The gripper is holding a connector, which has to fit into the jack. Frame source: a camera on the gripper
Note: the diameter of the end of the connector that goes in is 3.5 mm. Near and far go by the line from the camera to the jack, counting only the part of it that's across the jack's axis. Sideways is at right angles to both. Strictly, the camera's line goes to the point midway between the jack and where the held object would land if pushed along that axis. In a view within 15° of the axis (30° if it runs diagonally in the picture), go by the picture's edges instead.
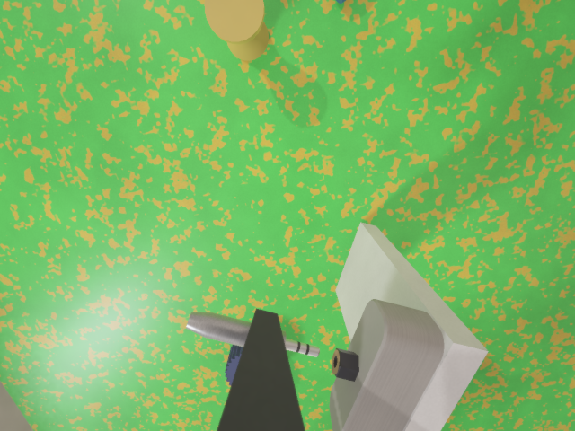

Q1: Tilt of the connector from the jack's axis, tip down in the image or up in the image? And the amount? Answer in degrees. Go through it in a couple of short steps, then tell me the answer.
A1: Tip at (318, 352)
30 mm back along its center line: (239, 332)
If it were straight, that would be at (238, 333)
The difference has a component of 0.8 px up in the image
At about 3.08 px/mm, that's 0.8 / 3.08 = 0.3 mm
Its back end leans asin(0.3 / 30) = 1° that way, so its tip points down in the image
Answer: 1° down
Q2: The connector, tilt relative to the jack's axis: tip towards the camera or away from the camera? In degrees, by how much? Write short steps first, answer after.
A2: If it were straight, the connector would be seen about 74° from end-on
It's seen about 69° from end-on
Its back end leans 74 - 69 = 5° towards the camera, so its tip points away from the camera
Answer: 5° away
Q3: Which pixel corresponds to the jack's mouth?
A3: (335, 361)
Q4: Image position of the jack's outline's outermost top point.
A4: (336, 356)
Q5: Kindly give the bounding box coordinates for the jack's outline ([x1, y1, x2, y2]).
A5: [333, 356, 337, 368]
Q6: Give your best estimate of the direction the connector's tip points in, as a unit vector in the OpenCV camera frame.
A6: [0.95, 0.30, 0.12]
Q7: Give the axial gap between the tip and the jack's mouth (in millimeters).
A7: 7.4
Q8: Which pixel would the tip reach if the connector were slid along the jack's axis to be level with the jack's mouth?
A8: (337, 356)
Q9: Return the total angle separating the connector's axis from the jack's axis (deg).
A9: 5
